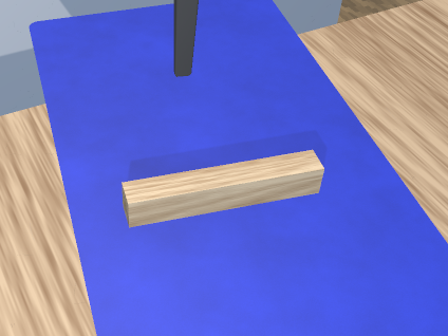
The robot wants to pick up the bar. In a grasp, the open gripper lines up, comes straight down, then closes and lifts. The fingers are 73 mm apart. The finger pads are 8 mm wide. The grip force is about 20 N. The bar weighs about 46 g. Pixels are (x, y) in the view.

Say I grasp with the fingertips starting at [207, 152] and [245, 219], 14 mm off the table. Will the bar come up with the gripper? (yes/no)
yes
